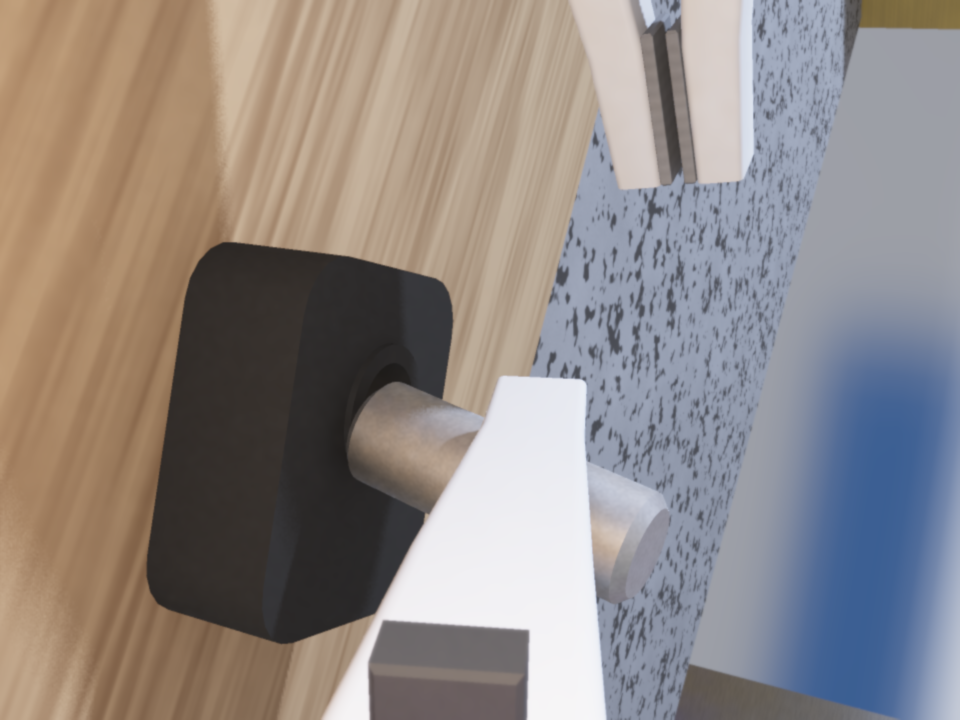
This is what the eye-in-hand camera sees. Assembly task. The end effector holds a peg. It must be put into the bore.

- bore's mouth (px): (387, 413)
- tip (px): (373, 428)
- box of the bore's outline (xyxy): [360, 363, 412, 464]
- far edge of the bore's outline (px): (410, 418)
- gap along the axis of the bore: 2.7 mm
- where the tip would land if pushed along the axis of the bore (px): (361, 425)
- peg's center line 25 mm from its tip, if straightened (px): (492, 451)
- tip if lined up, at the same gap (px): (399, 416)

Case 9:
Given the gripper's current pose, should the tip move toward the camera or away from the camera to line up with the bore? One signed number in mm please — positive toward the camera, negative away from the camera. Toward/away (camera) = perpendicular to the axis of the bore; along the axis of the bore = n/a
-9.5

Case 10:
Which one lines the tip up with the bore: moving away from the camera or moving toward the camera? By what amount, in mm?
9.5 mm away

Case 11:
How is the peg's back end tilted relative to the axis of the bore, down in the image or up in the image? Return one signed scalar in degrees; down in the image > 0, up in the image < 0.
12

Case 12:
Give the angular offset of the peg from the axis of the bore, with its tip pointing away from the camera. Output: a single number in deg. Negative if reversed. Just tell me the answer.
2

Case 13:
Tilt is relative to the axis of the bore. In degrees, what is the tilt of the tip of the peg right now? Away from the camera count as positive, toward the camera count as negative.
+2°
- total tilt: 12 degrees
